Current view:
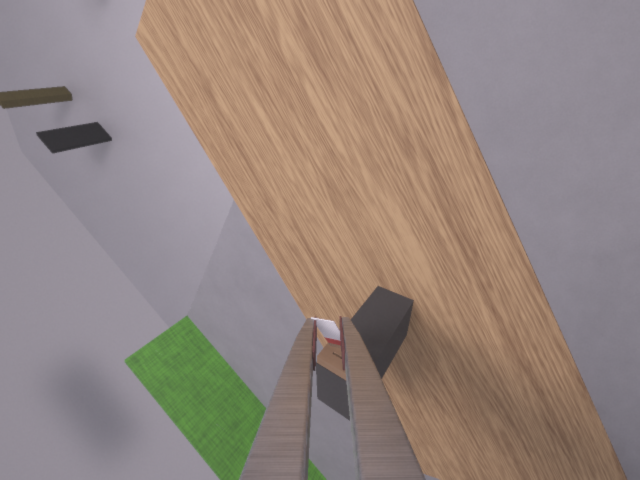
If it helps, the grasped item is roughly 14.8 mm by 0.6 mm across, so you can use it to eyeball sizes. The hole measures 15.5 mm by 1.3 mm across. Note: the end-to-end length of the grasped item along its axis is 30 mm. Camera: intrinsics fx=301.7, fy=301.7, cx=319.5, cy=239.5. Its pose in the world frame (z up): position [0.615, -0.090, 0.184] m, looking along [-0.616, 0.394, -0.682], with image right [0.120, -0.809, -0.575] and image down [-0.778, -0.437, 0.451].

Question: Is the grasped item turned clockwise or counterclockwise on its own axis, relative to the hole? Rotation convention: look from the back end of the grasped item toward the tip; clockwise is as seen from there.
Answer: counterclockwise
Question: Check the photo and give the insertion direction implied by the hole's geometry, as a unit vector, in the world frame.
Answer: [-0.99, -0.17, 0.00]
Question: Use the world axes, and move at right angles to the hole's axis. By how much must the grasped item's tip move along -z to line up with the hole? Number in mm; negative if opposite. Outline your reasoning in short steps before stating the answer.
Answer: Move right ≈ 1.9 mm, along [0.15, -0.85, -0.50]
Move farther from the camera ≈ 1.3 mm, along [-0.09, 0.49, -0.87]
z: 1.9 × -0.5 + 1.3 × -0.87 = -2.1 mm
=> 2.1
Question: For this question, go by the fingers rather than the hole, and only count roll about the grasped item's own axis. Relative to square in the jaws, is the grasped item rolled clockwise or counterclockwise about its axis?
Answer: clockwise
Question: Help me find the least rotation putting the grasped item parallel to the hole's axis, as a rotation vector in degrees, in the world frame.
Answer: [-3, 17, -14]
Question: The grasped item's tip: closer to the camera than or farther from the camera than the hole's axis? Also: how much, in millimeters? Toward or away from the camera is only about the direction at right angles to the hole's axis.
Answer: closer, 1.3 mm
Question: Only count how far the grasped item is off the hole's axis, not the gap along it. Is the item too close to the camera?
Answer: Yes.
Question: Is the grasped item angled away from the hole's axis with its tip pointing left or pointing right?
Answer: right
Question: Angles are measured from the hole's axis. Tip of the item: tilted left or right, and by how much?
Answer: Right by 20°
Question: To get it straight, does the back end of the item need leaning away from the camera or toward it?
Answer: Away from the camera
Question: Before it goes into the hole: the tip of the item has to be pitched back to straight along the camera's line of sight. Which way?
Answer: Toward the lens
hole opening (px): x=343, y=358
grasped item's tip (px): x=341, y=347
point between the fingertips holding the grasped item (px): x=328, y=324
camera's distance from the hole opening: 20.2 cm
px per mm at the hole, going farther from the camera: 1.4
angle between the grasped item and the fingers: 69°
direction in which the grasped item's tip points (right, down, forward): [0.38, 0.72, 0.58]
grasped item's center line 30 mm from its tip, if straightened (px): x=342, y=312
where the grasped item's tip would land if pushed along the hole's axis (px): x=340, y=360
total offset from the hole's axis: 2.3 mm
